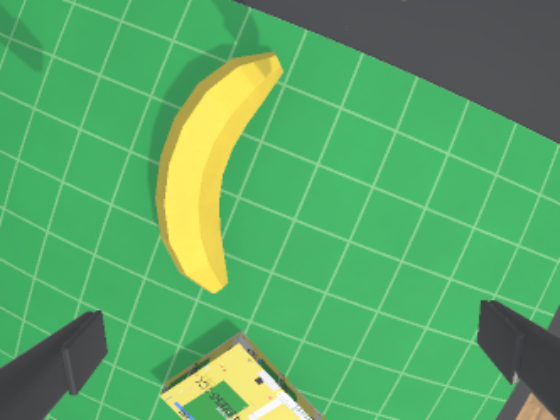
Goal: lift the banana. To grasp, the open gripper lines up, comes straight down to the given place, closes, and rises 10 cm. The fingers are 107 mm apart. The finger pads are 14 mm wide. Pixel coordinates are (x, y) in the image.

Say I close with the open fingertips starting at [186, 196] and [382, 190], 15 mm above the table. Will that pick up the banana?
No
